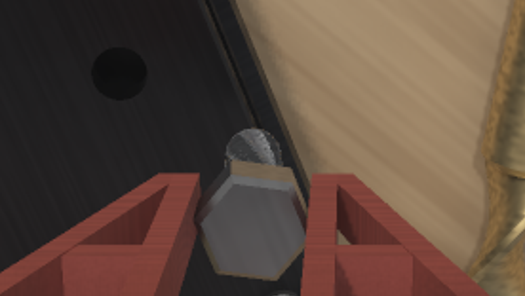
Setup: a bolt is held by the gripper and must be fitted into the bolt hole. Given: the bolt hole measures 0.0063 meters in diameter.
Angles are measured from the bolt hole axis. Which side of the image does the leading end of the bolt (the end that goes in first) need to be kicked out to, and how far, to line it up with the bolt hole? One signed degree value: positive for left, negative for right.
2°

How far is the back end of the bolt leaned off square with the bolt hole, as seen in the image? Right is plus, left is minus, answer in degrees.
-2°

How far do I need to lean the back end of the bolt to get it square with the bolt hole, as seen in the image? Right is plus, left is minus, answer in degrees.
2°

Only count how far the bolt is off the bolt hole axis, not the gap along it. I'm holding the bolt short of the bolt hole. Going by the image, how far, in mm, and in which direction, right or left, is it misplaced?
15 mm, right

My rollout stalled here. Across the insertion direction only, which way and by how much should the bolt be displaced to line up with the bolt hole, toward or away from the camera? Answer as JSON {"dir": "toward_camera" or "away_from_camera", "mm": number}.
{"dir": "toward_camera", "mm": 4}
